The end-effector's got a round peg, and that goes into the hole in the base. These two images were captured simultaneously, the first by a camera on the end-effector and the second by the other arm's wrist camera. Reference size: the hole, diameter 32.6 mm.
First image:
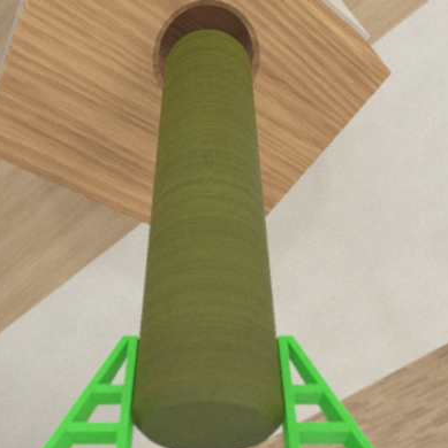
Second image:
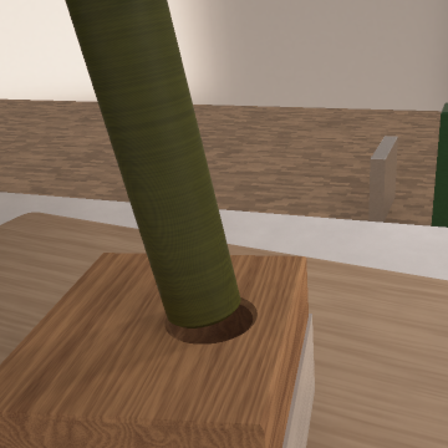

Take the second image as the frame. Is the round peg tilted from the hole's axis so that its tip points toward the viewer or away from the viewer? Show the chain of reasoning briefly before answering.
Tip at (205, 311)
50 mm back along its center line: (170, 188)
If it were straight, that would be at (186, 189)
The difference has a component of 3.8 px away from the viewer
At about 0.96 px/mm, that's 3.8 / 0.96 = 4.0 mm
Its rear end leans asin(4.0 / 50) = 5° that way, so its tip points toward the viewer
So: toward
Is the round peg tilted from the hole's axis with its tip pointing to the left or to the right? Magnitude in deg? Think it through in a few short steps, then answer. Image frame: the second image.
Tip at (205, 311)
50 mm back along its center line: (170, 188)
If it were straight, that would be at (186, 189)
The difference has a component of 16.2 px to the left
At about 2.91 px/mm, that's 16.2 / 2.91 = 5.6 mm
Its rear end leans asin(5.6 / 50) = 6° that way, so its tip points to the right
So: 6 degrees right
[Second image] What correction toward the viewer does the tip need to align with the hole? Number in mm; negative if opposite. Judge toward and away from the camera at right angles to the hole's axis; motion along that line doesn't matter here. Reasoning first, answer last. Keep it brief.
The second image: tip at (205, 311), hole at (211, 317)
The first image: tip at (207, 73), hole at (206, 62)
Let g be the gap along the axis, d the offset away from the second image's camera, and s the offset to the right in the second image
s ≈ -2.0 mm
In the second image it looks 2.8 mm out along the axis: 0.85 g + 0.53 d = 2.8
In the first image it looks -0.5 mm across the axis (right is positive): -0.87 d + 0.49 s = -0.5
Solving: g = 3.6 mm, d = -0.6 mm
So: -0.6
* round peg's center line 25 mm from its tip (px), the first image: (207, 115)
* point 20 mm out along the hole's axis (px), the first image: (213, 88)
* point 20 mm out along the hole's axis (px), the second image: (205, 273)
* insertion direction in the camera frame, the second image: [0.04, 0.85, 0.52]
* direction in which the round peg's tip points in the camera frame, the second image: [0.16, 0.87, 0.47]
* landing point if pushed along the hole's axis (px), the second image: (206, 319)
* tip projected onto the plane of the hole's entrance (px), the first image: (206, 68)
